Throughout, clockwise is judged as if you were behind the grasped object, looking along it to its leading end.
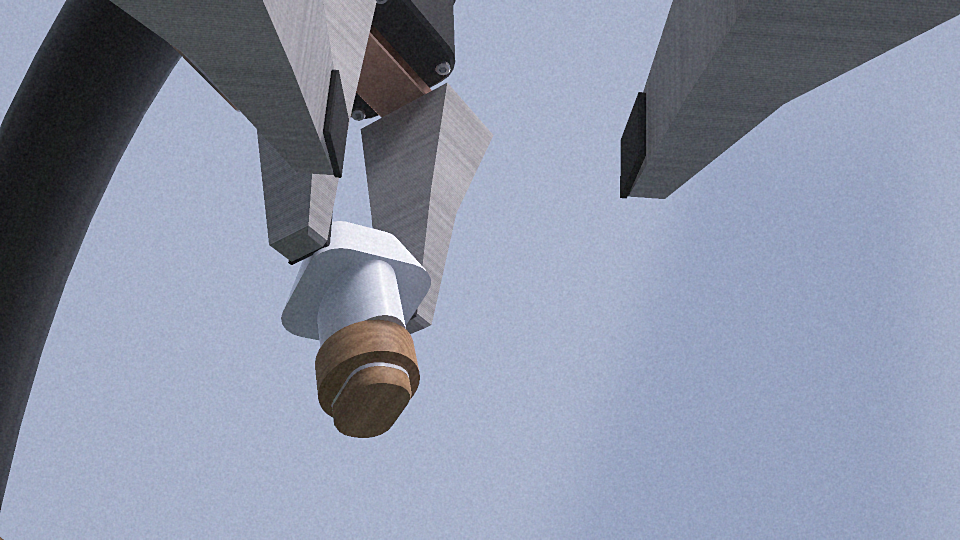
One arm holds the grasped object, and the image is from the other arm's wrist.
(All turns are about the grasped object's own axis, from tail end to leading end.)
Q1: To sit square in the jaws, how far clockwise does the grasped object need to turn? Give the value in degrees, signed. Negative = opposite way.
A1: -28
